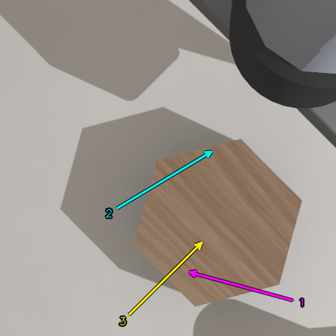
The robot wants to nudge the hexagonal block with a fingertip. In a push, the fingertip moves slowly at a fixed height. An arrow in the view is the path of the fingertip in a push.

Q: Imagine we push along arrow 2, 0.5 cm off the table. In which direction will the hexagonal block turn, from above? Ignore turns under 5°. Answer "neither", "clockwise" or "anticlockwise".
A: clockwise

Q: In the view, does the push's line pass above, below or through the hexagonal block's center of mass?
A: Above it

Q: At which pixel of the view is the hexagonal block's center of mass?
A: (217, 221)

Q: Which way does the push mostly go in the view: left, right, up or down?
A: right
